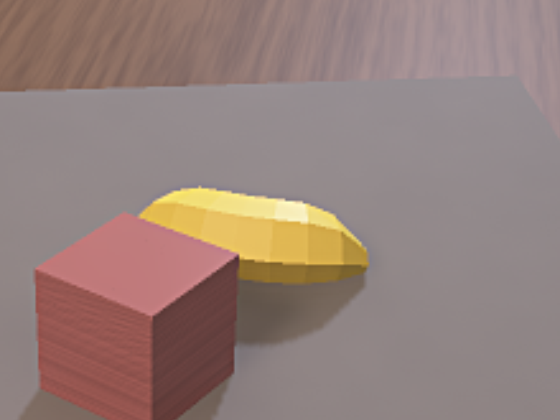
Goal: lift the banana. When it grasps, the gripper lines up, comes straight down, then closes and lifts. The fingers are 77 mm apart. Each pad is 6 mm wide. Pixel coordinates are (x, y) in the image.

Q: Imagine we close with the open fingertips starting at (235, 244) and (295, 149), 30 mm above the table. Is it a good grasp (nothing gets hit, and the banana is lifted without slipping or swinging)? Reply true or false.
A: false
